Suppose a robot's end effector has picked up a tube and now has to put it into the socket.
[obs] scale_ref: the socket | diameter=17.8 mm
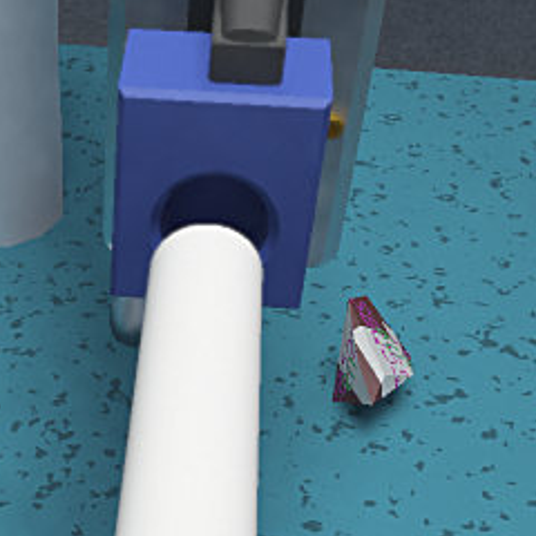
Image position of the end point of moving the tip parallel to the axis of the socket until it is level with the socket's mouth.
(208, 238)
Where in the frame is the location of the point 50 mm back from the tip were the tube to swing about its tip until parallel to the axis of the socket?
(189, 485)
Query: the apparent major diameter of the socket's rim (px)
111 px
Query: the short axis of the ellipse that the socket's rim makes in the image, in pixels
96 px
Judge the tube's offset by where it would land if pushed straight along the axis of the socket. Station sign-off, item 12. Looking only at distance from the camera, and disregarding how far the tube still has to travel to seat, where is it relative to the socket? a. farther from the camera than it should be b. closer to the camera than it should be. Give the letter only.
a
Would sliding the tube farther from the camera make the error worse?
Yes
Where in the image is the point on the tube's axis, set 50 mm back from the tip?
(189, 485)
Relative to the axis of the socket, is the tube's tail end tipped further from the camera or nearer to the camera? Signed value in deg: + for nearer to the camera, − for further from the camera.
0
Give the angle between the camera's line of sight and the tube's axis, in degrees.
33 degrees
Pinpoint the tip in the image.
(205, 273)
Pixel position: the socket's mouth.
(213, 229)
